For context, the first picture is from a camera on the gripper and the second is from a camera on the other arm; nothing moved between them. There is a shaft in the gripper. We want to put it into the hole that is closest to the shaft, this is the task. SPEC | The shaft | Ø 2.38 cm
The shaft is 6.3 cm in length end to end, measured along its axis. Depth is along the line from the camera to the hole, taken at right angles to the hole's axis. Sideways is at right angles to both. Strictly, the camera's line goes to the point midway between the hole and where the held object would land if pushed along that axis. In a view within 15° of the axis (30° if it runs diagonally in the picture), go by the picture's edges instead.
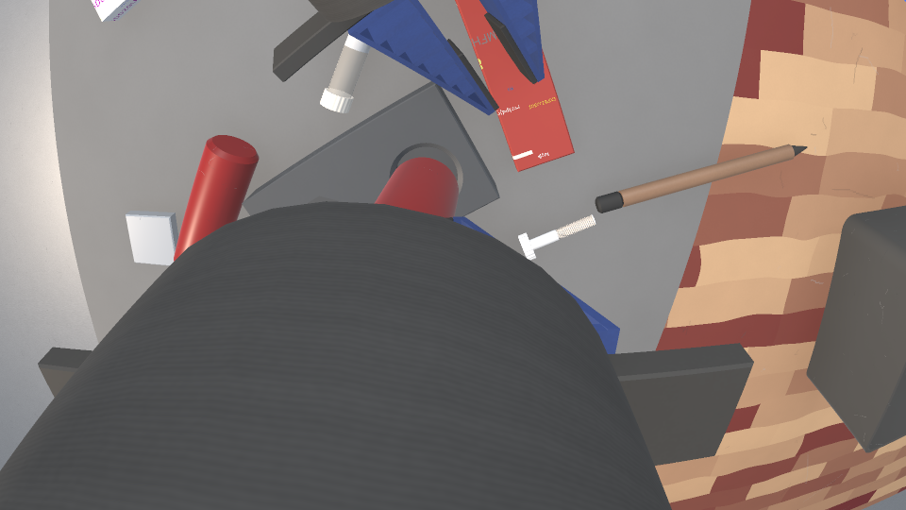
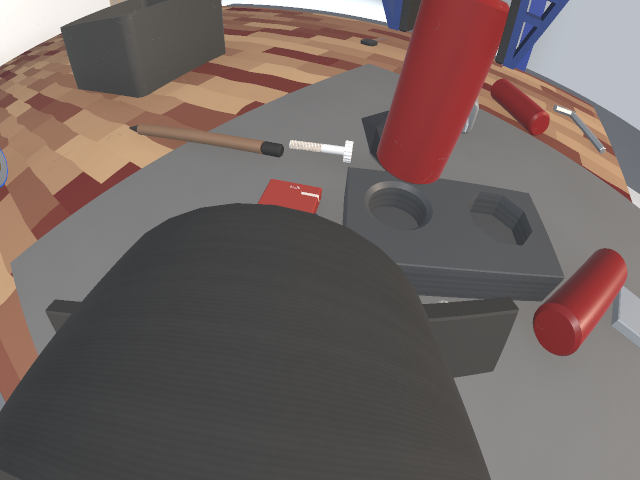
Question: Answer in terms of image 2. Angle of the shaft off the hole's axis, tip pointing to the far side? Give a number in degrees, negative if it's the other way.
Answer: 0.5

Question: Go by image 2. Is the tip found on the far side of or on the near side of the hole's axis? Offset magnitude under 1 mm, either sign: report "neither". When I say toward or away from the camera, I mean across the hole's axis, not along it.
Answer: Near side

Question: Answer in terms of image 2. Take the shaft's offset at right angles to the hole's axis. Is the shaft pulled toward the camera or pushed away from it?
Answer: pulled
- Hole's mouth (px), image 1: x=426, y=178
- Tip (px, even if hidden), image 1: x=424, y=189
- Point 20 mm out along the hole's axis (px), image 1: x=424, y=196
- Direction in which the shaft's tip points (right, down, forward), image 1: [0.08, -0.46, 0.89]
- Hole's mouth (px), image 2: x=399, y=203
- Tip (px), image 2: x=407, y=164
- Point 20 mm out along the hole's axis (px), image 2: x=410, y=164
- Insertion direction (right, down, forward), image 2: [-0.04, 0.64, 0.77]
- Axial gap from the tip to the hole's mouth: 21 mm
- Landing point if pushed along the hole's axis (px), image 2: x=395, y=207
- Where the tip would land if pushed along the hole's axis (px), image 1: x=426, y=171

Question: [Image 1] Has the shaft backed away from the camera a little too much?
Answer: No

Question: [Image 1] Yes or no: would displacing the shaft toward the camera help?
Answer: No
